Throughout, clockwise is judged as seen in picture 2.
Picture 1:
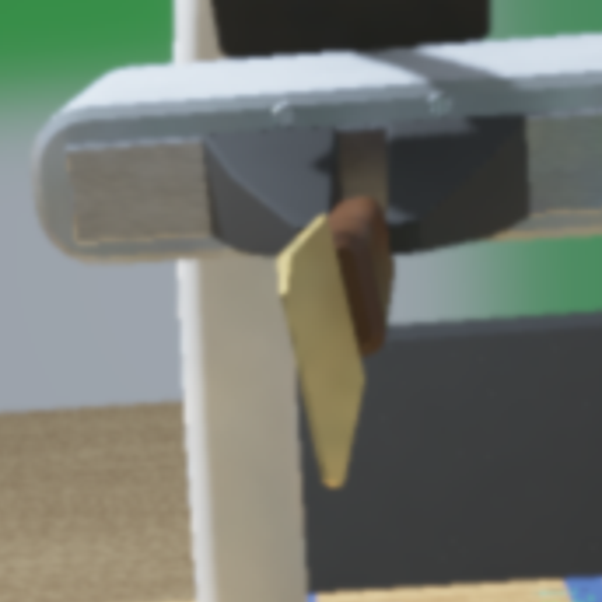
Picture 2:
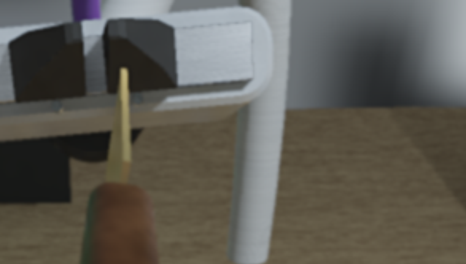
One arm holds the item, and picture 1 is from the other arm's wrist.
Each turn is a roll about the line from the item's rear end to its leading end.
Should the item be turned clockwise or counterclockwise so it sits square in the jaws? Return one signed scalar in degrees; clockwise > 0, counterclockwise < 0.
-9
